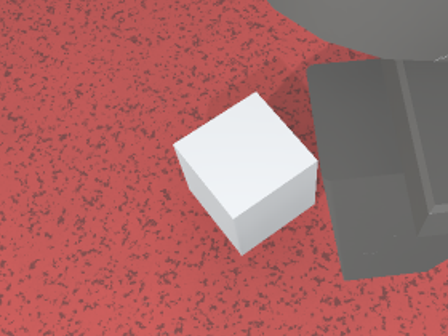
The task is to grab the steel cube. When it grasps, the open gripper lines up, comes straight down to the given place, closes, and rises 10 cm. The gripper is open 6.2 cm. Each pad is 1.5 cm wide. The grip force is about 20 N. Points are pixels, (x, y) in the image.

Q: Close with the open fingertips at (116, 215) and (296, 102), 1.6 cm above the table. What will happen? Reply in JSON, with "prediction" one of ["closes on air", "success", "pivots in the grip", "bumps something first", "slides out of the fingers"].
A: {"prediction": "success"}
